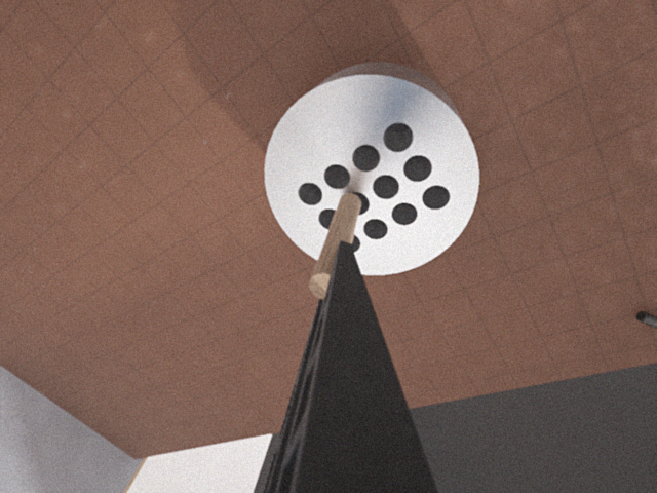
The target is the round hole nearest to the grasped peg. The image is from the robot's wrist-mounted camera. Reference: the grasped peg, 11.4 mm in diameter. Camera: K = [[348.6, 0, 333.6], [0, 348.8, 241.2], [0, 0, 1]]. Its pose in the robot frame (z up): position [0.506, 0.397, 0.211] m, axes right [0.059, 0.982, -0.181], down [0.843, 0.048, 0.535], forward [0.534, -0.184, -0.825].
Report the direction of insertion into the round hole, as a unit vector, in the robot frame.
[0.00, 0.00, -1.00]

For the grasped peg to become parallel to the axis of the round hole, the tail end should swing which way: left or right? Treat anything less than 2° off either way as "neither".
neither

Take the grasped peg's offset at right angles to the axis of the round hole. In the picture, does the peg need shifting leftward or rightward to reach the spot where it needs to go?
It needs shifting rightward.

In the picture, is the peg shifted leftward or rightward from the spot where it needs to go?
It's shifted leftward.

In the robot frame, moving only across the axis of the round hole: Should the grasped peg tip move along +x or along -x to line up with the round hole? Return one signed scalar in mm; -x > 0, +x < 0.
-1.5

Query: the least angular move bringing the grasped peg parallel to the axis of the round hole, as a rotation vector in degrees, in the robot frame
[1, 2, 0]

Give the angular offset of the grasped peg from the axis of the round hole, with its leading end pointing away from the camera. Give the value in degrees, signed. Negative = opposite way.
2
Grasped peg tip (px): (349, 203)
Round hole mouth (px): (356, 204)
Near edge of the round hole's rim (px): (360, 192)
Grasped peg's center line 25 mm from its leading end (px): (343, 226)
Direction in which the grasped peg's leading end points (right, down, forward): [0.16, -0.51, 0.84]
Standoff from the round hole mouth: 2.4 mm
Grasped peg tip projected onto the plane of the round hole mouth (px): (350, 201)
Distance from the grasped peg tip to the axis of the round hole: 3.6 mm
